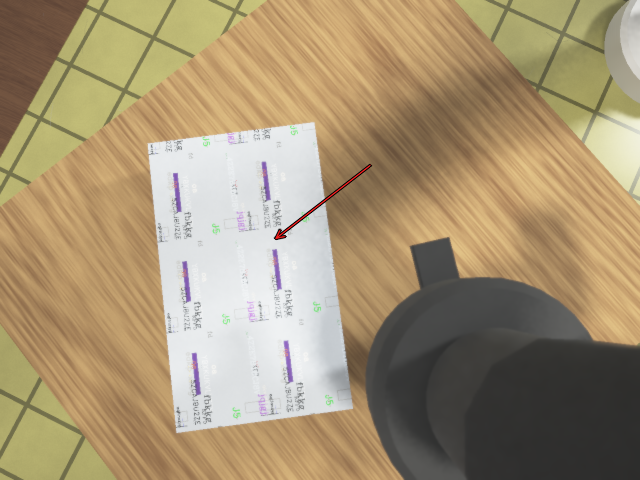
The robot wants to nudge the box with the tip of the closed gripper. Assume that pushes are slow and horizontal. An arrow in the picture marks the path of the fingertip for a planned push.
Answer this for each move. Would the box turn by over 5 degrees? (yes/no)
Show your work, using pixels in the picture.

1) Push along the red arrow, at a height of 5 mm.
Center of mass: [253, 273]
Path: [370, 165] to [276, 238]
Looking along the push, its line passes 11 mm right of the center of mass.
Pushing on the right turns it counterclockwise.
Answer: yes
